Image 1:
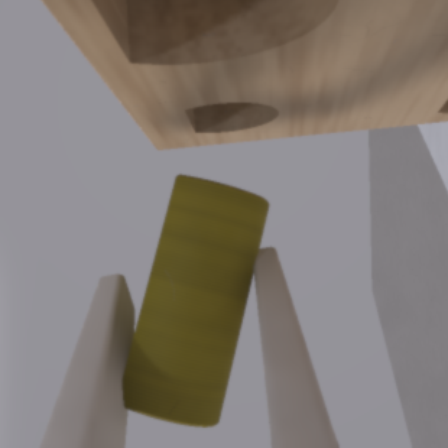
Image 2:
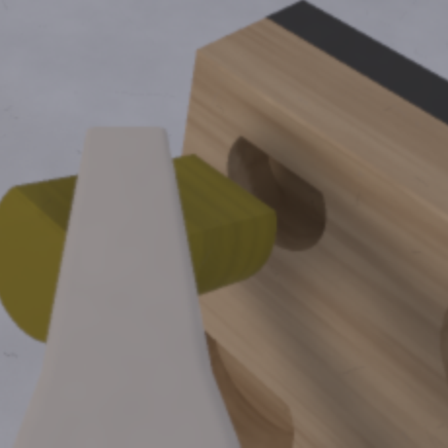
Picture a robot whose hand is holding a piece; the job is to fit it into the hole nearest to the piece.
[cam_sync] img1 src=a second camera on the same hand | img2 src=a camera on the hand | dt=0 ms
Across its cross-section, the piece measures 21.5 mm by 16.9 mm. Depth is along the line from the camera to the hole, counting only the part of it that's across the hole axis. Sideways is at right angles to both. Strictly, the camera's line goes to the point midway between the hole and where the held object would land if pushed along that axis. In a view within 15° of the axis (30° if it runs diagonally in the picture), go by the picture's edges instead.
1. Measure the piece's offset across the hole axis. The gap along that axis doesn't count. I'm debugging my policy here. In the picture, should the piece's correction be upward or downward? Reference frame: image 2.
Downward
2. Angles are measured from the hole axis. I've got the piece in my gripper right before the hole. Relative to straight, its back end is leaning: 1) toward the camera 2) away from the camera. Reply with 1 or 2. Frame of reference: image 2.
1
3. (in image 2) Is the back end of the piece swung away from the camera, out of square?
No
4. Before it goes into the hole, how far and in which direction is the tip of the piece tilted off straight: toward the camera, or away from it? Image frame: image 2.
16° away from the camera
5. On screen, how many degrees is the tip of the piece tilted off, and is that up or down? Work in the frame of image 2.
11°, down
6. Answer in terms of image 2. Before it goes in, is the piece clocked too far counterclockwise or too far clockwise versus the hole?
counterclockwise
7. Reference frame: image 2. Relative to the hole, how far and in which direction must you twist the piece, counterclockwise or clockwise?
Twist it 2° clockwise.
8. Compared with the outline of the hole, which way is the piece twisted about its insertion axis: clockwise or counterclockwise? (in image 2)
It's twisted counterclockwise.
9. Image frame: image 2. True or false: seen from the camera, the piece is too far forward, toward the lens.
True
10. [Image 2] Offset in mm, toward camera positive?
2.2 mm
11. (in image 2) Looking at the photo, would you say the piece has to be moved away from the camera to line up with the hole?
Yes
